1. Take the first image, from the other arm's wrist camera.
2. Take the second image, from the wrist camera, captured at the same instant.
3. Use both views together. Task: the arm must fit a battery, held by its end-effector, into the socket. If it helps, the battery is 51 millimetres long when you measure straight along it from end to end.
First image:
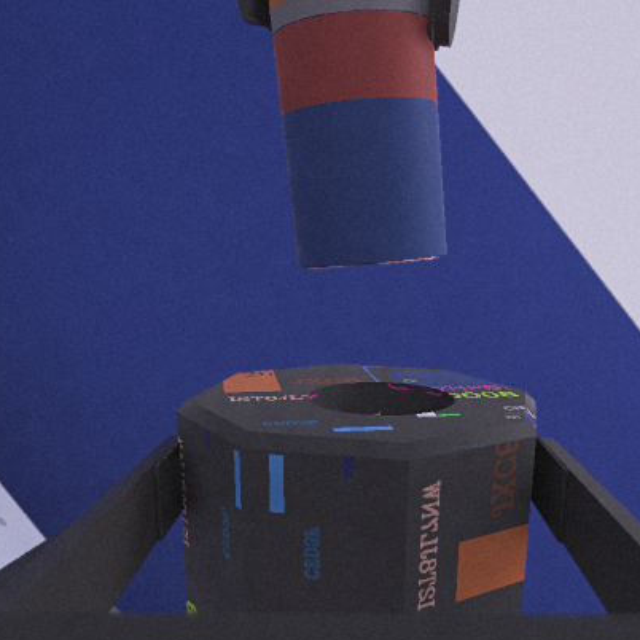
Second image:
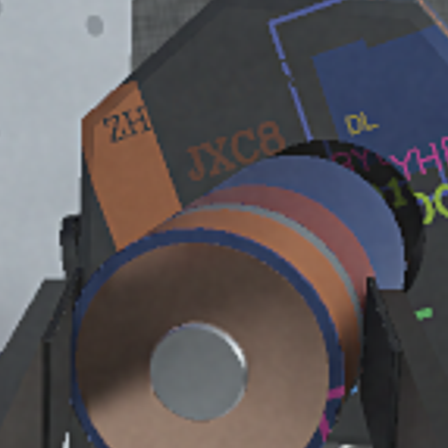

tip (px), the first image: (372, 262)
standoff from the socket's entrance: 23.6 mm
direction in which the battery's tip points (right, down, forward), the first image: [0.08, 0.96, 0.27]
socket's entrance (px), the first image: (381, 397)
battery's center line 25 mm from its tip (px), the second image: (256, 307)
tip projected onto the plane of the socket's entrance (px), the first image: (370, 394)
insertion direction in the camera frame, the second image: [0.10, -0.26, 0.96]
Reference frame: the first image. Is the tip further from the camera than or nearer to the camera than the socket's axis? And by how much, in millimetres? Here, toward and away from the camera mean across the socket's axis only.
2.1 mm further
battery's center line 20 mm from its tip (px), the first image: (362, 140)
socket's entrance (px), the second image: (325, 238)
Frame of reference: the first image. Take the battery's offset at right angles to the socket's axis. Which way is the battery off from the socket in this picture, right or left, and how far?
Left, 2.0 mm
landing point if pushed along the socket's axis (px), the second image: (309, 224)
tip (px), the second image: (297, 261)
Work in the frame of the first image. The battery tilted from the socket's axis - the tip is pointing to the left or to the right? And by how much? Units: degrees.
6° right
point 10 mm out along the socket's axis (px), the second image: (322, 253)
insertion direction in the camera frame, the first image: [-0.02, 0.95, 0.30]
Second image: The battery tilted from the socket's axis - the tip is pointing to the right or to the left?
right
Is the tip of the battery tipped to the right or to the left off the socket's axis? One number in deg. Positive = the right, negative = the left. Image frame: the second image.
+6
